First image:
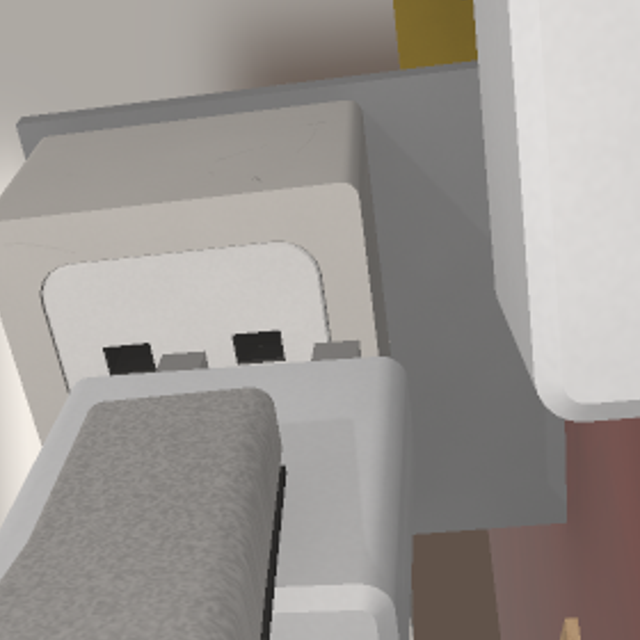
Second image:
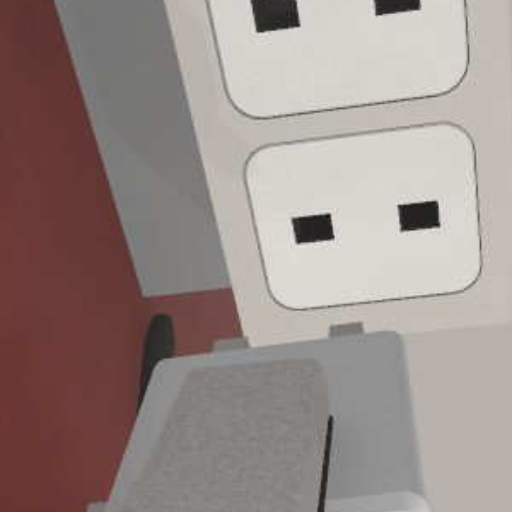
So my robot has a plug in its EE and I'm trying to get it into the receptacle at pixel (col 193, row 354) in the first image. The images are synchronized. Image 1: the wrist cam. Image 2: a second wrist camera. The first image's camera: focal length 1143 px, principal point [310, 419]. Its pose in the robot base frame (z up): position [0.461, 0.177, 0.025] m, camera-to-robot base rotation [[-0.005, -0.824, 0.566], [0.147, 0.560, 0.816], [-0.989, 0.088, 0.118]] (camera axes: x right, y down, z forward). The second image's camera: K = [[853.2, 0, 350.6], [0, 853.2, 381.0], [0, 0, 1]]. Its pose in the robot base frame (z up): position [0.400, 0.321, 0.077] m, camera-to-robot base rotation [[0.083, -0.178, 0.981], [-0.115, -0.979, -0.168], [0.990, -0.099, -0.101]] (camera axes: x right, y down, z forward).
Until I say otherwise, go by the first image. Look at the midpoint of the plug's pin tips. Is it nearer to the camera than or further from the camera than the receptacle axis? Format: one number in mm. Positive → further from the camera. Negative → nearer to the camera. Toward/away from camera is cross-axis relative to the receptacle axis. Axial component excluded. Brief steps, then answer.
The first image: leading end at [262, 357], receptacle at [193, 354]
The second image: leading end at [290, 338], receptacle at [365, 222]
Let g be the gap along the axis, d the offset away from the first image's camera, and s the offset to the right in the first image
s ≈ 10.3 mm
In the first image it looks -2.1 mm out along the axis: 0.52 g + 0.86 d - 0.04 s = -2.1
In the second image it looks 22.4 mm out along the axis: 0.38 g - 0.91 d - 0.18 s = 22.4
Solving: g = 24.2 mm, d = -16.6 mm
Answer: -16.6

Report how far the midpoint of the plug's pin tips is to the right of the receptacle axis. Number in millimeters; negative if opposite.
10.3

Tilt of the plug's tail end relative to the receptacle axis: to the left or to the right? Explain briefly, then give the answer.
Leading end at [262, 357]
10 mm back along its center line: [252, 395]
If it were straight, that would be at [255, 394]
The difference has a component of 3.2 px to the left
At about 7.43 px/mm, that's 3.2 / 7.43 = 0.4 mm
Its tail end leans asin(0.4 / 10) = 2° that way, so its leading end points to the right
Answer: left
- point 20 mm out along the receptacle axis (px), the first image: [175, 419]
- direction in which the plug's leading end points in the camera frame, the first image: [0.10, -0.55, 0.83]
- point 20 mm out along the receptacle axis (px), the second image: [363, 263]
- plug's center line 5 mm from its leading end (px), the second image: [288, 352]
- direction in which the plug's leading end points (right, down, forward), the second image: [-0.01, -0.54, 0.84]
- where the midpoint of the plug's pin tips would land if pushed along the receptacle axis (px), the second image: [300, 282]
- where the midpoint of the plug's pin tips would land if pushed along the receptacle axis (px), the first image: [275, 281]

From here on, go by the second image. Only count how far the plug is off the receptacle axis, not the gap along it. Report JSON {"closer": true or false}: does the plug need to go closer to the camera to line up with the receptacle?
{"closer": true}
